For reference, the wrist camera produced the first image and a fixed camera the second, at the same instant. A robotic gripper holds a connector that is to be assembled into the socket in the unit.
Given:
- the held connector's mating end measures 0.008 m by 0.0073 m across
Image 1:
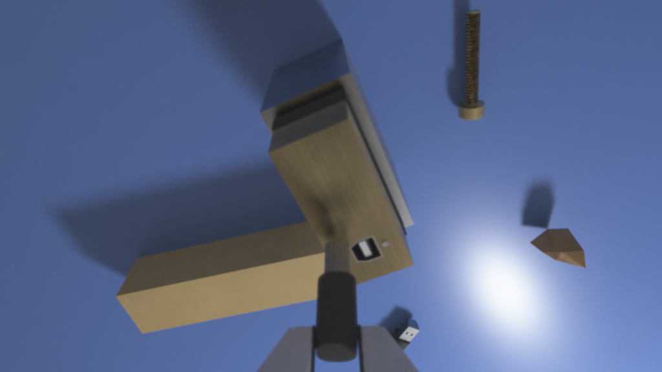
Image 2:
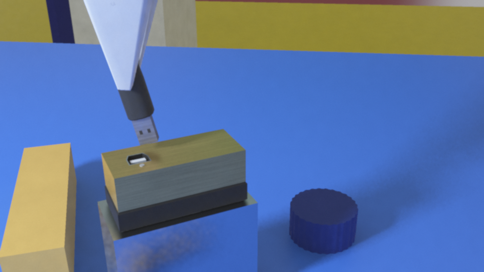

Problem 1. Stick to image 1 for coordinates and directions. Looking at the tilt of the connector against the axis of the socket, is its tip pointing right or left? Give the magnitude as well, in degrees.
Right, 4 degrees
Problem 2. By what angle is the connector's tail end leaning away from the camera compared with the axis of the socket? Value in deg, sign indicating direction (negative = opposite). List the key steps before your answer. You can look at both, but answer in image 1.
If it were straight, the connector would be seen about 39° from end-on
It's seen about 52° from end-on
Its tail end leans 52 - 39 = 13° away from the camera, so its tip points toward the camera
=> 13
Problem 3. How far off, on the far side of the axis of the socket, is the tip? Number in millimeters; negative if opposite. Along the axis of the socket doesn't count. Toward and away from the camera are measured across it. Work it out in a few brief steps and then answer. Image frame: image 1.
Image 1: tip at (337, 248), socket at (365, 250)
Image 2: tip at (150, 140), socket at (137, 158)
Let g be the gap along the axis, d the offset away from image 1's camera, and s the offset to the right in image 1
s ≈ -8.9 mm
In image 1 it looks -1.8 mm out along the axis: 0.64 g + 0.77 d + 0.04 s = -1.8
In image 2 it looks 7.4 mm out along the axis: 0.89 g + 0.04 d - 0.46 s = 7.4
Solving: g = 3.9 mm, d = -5.2 mm
=> -5.2
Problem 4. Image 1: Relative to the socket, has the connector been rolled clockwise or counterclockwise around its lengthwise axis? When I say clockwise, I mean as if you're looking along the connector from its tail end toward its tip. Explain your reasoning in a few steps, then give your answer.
Across its tip, its midline runs from (325, 248) to (348, 248)
Matched to the socket, that would run from (326, 251) to (347, 245)
So it's rolled about 23° clockwise
=> Clockwise
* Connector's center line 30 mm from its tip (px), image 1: (336, 341)
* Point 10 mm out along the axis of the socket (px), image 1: (368, 271)
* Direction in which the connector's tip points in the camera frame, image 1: [0.01, -0.69, 0.72]
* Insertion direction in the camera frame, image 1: [-0.03, -0.51, 0.86]
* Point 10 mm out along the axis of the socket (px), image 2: (135, 137)
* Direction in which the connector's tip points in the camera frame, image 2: [0.23, 0.89, 0.39]
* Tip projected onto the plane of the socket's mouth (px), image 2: (151, 148)
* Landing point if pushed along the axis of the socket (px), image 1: (336, 240)
